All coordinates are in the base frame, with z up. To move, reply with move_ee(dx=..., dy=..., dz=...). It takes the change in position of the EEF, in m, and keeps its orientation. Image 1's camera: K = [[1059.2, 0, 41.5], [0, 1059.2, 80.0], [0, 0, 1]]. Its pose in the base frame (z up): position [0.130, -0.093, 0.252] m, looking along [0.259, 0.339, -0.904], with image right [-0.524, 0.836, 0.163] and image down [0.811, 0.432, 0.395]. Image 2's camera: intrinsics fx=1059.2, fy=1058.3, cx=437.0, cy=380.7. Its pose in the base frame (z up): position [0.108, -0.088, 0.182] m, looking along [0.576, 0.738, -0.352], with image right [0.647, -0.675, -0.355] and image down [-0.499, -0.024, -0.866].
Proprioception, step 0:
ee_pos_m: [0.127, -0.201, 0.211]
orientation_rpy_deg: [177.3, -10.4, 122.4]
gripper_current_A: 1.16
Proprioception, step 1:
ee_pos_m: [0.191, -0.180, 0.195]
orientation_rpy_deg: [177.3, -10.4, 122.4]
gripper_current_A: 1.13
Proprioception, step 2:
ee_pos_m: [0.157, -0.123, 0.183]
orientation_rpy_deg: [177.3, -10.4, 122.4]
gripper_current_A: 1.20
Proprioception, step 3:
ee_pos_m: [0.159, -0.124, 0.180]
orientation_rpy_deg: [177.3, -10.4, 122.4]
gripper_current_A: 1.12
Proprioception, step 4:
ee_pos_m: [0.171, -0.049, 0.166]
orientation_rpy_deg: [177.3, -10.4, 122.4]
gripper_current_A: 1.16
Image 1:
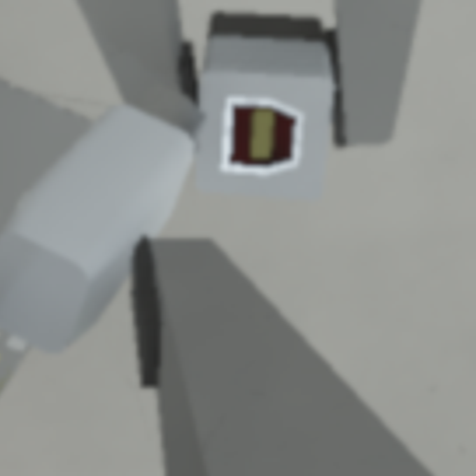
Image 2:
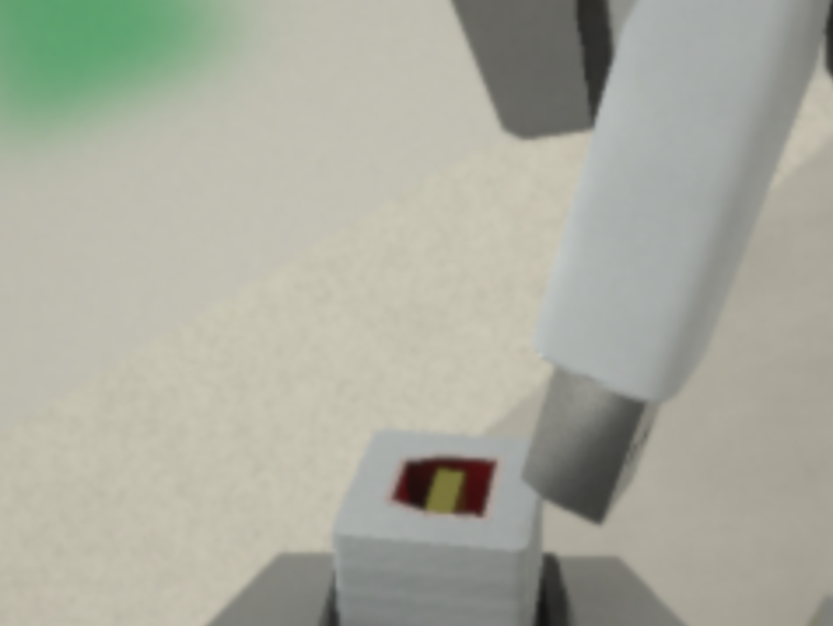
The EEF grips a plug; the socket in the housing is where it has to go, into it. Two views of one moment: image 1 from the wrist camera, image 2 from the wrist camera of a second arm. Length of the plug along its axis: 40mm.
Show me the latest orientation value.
[177.3, -10.4, 122.4]

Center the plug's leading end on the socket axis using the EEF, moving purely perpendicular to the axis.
move_ee(dx=-0.004, dy=0.010, dz=0.004)

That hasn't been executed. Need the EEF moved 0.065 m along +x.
move_ee(dx=0.065, dy=0.000, dz=0.000)
